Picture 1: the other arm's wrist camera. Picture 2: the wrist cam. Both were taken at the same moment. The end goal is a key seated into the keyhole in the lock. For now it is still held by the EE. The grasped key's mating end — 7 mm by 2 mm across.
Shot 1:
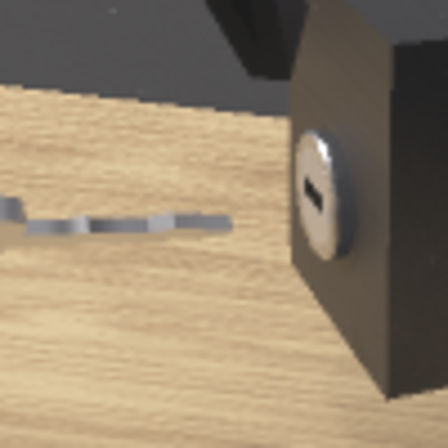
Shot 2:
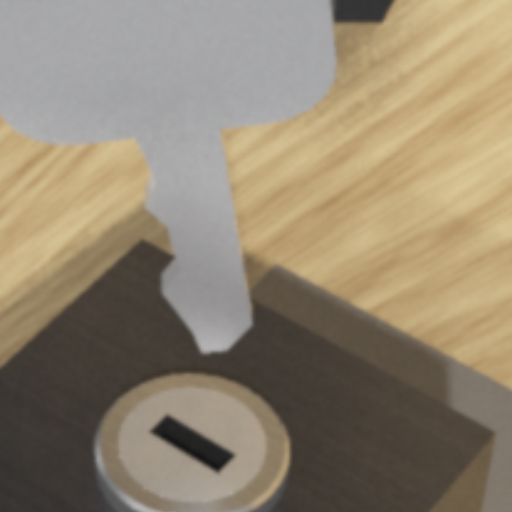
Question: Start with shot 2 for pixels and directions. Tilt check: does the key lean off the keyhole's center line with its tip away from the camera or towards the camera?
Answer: Away
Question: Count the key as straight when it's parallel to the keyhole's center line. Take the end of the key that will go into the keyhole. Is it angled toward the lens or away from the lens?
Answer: Away from the lens
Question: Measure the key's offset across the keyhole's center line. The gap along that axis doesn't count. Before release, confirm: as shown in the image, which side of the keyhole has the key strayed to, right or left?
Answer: Right
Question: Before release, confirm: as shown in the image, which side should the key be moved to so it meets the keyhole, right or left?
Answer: Left
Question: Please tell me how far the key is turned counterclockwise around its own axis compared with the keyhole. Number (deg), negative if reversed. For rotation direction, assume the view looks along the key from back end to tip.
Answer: 38
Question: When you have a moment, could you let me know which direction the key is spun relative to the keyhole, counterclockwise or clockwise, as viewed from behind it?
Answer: Counterclockwise
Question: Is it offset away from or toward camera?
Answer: Away
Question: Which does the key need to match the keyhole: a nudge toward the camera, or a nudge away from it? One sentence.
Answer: It needs a nudge toward the camera.
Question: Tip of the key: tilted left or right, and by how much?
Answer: Right by 8°
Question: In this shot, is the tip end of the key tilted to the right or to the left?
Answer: It's tilted to the right.
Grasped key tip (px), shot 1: [228, 224]
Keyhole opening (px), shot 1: [314, 195]
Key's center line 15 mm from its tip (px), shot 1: [111, 229]
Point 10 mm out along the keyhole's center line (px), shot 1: [238, 206]
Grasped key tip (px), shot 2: [214, 341]
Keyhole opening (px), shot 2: [192, 443]
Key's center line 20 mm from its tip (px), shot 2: [184, 182]
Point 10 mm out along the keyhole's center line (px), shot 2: [195, 367]
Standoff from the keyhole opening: 11.2 mm
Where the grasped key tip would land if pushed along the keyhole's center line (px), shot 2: [210, 428]
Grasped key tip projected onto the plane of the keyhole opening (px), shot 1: [314, 211]
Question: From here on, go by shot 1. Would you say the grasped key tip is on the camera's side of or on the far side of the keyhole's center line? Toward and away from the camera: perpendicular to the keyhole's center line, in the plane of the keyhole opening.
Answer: Far side
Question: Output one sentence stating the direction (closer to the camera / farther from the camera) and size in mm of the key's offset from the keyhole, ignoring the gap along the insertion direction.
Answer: The key is 1.2 mm farther from the camera.
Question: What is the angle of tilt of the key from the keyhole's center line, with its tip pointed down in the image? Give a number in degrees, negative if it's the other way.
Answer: 6
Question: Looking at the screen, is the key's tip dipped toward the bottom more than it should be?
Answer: Yes
